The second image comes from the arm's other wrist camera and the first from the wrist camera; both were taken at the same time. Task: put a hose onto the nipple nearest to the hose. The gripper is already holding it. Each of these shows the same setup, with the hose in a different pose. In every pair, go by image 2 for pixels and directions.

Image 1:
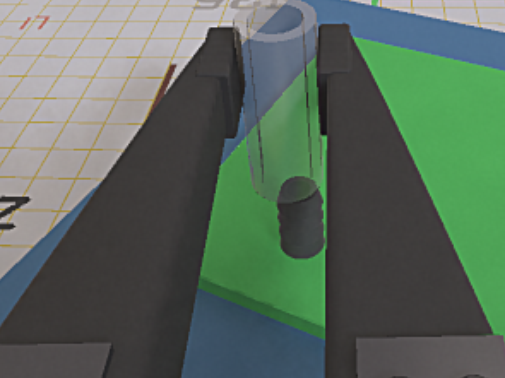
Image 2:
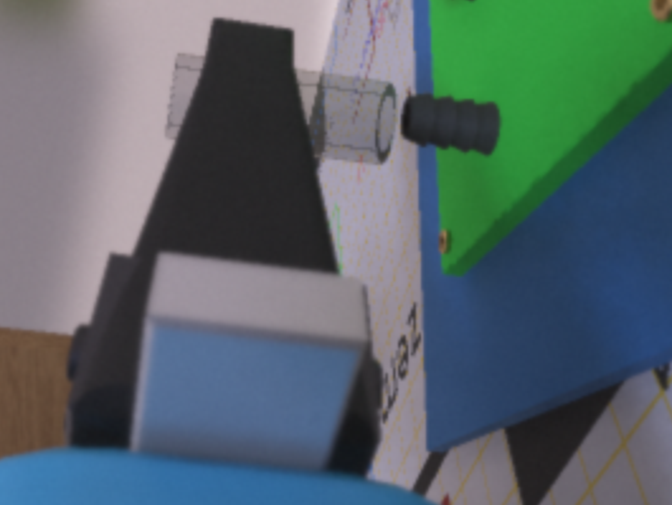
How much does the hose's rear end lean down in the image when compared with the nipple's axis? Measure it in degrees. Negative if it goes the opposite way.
0
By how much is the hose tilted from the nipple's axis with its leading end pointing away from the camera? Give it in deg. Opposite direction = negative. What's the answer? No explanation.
1
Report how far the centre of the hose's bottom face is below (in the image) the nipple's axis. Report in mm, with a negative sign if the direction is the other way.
1.8
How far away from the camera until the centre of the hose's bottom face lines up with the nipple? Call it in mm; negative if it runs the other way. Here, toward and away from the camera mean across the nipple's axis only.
-1.7
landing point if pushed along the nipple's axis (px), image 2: (403, 125)

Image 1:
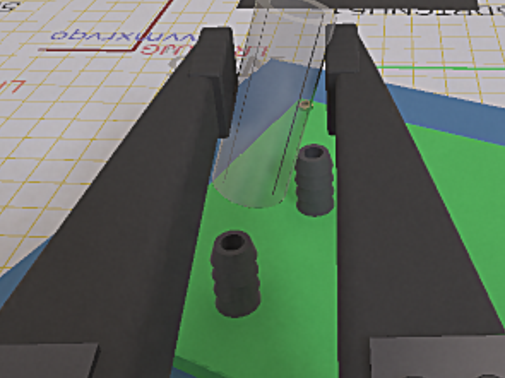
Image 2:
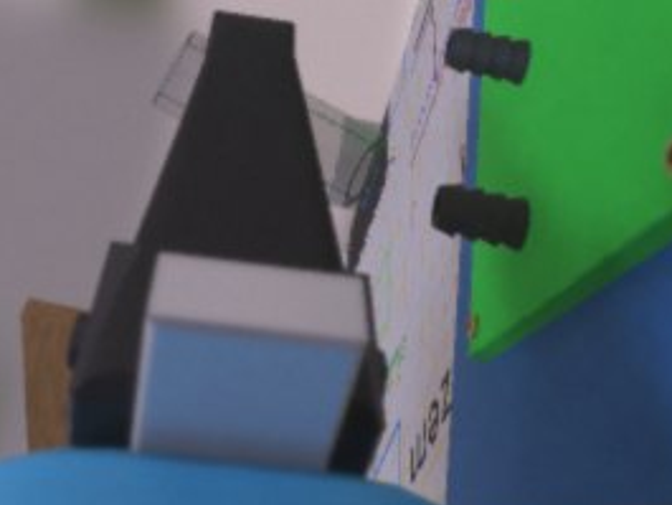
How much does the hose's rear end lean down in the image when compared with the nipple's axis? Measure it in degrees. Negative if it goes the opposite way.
-16
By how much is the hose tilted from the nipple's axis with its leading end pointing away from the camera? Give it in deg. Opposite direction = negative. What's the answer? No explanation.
7
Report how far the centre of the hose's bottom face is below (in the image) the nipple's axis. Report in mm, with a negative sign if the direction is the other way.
-3.8
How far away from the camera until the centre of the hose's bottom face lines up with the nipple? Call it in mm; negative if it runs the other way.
3.7
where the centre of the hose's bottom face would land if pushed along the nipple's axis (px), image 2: (443, 188)
